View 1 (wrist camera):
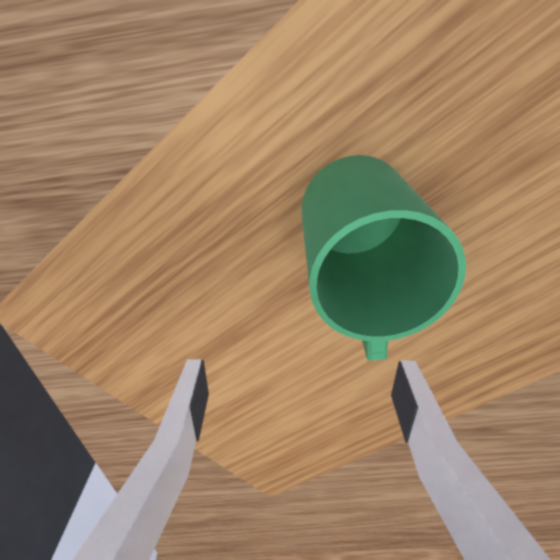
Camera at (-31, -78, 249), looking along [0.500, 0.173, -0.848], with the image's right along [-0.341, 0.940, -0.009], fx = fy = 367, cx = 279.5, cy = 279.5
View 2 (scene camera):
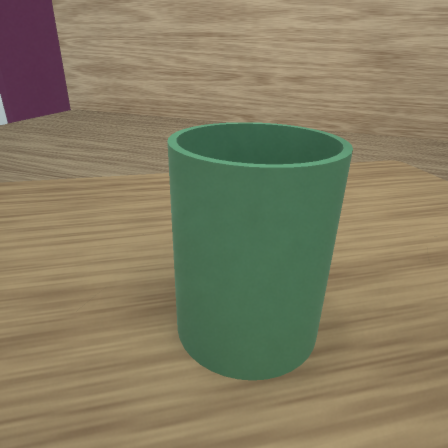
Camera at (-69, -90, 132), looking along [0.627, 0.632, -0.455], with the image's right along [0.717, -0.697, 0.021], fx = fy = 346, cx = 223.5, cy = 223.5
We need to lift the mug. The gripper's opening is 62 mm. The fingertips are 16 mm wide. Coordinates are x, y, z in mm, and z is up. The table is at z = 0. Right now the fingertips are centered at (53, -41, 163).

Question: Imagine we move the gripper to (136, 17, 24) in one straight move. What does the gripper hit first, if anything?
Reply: The mug

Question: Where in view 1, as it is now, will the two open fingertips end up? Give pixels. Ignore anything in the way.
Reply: (284, 332) and (362, 333)

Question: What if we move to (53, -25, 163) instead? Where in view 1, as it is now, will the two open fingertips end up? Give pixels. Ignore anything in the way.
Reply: (252, 389) and (435, 390)

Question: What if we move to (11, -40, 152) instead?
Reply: (250, 258) and (458, 259)

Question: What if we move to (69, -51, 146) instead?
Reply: (178, 364) and (338, 364)
